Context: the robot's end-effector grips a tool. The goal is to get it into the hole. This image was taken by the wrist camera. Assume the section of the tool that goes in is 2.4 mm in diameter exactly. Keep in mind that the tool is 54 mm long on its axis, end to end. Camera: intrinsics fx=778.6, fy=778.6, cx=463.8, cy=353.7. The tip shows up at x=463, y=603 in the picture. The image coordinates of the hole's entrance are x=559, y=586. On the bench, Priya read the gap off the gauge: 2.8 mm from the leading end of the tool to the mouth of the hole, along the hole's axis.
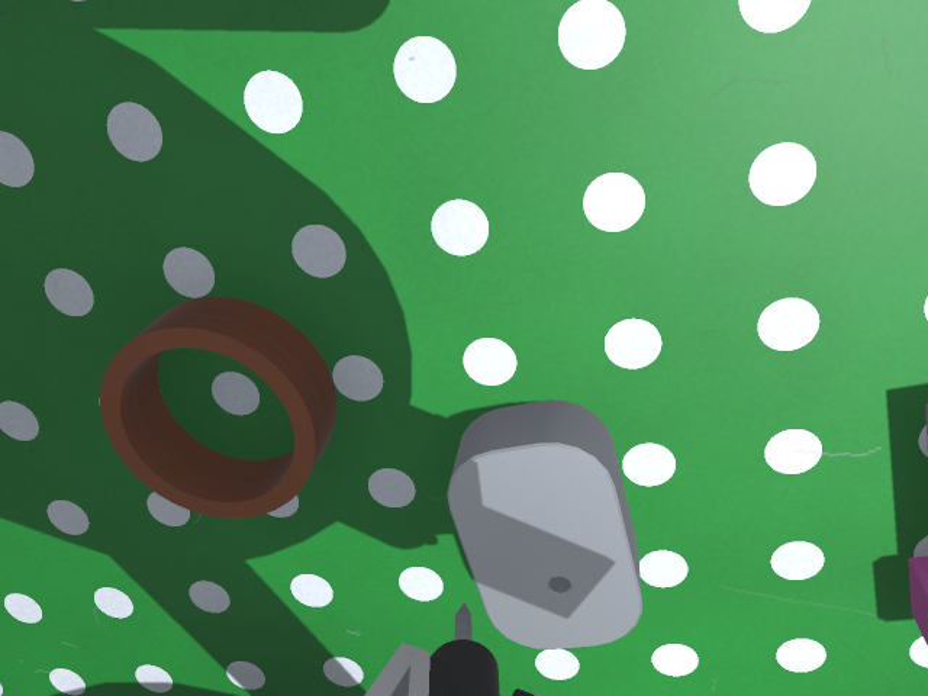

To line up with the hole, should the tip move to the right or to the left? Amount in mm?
right, 13.6 mm
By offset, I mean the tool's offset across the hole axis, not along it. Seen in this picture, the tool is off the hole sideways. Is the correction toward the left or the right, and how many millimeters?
Toward the right, 13.6 mm
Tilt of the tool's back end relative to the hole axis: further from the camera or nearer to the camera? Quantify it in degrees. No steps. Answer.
nearer, 16°
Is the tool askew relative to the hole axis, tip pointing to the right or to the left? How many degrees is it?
left, 6°
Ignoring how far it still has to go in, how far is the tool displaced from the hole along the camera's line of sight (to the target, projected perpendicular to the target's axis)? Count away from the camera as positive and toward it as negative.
+3.5 mm
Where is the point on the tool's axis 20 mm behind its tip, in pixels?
x=462, y=688
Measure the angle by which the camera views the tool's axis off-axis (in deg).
30°
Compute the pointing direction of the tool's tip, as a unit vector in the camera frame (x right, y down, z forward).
[0.01, -0.21, 0.98]
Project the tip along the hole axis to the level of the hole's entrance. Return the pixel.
x=466, y=590
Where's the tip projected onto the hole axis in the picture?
x=558, y=600
